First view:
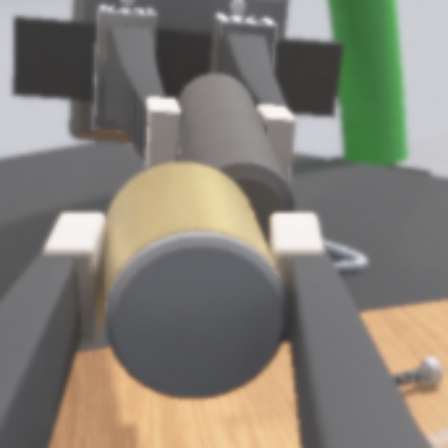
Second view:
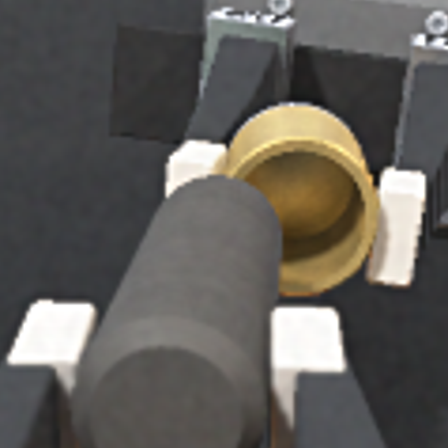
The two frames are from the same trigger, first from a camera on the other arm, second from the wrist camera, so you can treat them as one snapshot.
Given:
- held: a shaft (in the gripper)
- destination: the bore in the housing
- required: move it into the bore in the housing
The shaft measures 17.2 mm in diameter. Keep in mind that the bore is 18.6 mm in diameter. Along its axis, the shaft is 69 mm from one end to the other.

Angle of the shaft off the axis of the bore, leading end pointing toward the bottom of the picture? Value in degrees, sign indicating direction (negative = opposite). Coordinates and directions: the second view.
1
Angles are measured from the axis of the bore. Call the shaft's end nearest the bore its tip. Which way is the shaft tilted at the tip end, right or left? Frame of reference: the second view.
Right
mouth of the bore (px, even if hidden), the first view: [180, 233]
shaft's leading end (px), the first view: [243, 217]
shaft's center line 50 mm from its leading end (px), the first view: [220, 133]
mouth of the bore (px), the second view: [298, 218]
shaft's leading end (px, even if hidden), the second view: [217, 237]
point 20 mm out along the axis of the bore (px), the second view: [302, 255]
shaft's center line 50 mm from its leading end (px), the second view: [184, 353]
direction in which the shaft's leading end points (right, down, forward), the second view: [0.06, -0.35, 0.93]
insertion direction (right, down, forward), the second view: [0.02, -0.37, 0.93]
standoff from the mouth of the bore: 9.7 mm
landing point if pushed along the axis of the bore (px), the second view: [219, 220]
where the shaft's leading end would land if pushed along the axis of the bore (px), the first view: [252, 239]
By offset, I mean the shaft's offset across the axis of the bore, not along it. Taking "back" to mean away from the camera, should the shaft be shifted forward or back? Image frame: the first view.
forward
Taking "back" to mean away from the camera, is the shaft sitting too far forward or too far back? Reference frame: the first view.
too far back
